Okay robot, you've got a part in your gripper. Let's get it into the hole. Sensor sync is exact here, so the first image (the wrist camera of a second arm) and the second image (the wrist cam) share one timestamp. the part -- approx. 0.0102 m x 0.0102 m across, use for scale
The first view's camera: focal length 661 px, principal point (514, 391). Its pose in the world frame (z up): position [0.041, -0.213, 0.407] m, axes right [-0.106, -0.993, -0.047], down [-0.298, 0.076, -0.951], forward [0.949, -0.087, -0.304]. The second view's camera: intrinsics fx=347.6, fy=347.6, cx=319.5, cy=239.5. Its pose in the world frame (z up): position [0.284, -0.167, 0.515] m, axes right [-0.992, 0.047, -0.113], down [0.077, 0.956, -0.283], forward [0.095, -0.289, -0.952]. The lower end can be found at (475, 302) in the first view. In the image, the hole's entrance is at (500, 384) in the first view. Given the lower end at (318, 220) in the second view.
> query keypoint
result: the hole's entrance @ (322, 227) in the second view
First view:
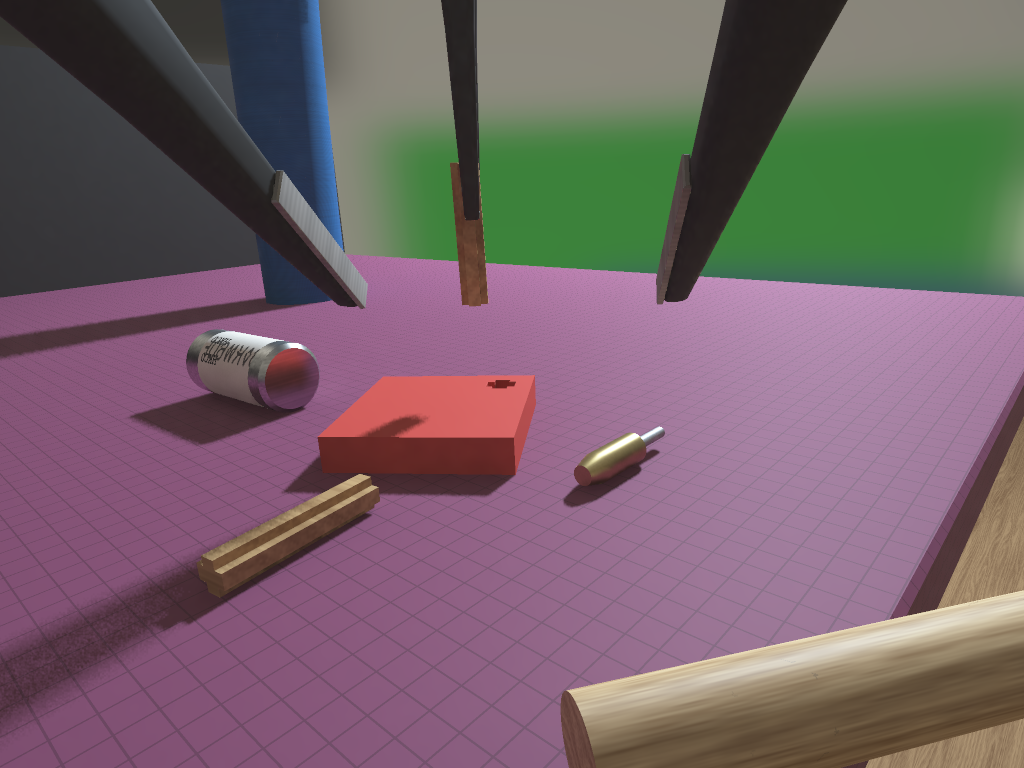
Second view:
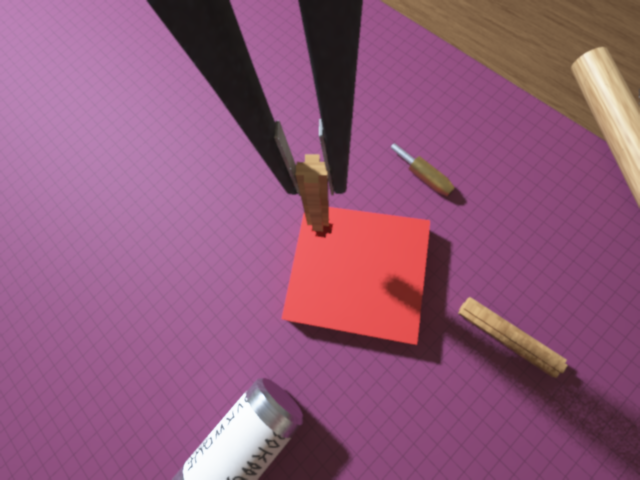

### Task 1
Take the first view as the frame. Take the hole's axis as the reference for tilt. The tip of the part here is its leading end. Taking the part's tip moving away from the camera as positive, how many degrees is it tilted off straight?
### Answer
4.4°
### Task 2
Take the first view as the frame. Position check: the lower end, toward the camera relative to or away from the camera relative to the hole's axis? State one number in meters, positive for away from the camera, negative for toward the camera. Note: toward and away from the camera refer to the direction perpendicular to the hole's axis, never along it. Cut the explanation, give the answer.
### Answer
-0.002
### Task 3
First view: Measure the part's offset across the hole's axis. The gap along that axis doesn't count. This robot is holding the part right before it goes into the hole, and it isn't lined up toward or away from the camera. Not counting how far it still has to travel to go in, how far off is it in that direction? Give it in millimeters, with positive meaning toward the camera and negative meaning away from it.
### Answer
+2 mm
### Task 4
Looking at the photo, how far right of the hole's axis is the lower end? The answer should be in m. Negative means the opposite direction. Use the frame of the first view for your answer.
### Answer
-0.008
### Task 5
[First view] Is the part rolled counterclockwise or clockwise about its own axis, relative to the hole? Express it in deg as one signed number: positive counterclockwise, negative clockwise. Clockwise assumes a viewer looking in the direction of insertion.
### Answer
8.6
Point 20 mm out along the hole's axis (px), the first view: (498, 336)
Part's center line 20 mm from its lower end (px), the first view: (471, 251)
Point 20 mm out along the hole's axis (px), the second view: (318, 215)
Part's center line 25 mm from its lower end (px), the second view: (315, 200)
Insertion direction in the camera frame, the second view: [0.11, 0.28, 0.95]
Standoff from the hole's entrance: 0.035 m
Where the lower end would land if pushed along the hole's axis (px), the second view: (325, 241)
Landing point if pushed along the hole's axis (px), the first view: (480, 386)
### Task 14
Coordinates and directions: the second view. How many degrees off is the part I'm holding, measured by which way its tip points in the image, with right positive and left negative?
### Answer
-4.0°
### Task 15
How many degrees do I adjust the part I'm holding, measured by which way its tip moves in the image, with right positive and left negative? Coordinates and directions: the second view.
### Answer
4.0°
